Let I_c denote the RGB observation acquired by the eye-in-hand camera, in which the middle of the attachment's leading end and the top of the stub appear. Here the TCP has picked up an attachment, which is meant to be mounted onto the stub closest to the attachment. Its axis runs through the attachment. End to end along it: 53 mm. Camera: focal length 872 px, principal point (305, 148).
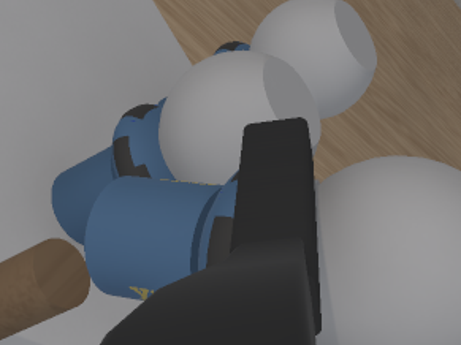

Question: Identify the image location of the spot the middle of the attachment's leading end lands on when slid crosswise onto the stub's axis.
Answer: (111, 249)

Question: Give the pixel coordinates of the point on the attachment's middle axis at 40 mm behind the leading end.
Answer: (392, 271)

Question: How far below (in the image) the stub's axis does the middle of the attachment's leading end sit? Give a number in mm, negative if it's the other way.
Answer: -1.3

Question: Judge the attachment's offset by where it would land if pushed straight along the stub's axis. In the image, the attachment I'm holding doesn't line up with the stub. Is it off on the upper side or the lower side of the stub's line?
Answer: upper

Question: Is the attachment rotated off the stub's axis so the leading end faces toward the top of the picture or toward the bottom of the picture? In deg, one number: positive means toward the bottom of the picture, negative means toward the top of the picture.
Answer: -27

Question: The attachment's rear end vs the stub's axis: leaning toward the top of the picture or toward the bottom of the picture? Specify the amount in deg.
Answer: Down, 27°

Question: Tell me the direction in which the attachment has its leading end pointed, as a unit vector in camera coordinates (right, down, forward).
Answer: [-0.91, -0.07, 0.41]

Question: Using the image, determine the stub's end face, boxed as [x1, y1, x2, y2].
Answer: [33, 238, 90, 308]

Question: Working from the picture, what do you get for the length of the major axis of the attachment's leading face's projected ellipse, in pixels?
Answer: 120 px

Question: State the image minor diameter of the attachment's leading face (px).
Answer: 71 px

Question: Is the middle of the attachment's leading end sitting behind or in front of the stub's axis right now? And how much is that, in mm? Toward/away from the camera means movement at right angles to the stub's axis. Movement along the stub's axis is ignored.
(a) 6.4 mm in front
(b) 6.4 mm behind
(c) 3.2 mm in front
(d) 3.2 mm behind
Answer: d

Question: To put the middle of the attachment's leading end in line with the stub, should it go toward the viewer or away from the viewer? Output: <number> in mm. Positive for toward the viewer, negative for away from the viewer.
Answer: 3.2

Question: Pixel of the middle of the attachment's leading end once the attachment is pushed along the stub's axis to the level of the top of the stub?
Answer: (73, 258)

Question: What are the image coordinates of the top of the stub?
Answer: (62, 272)
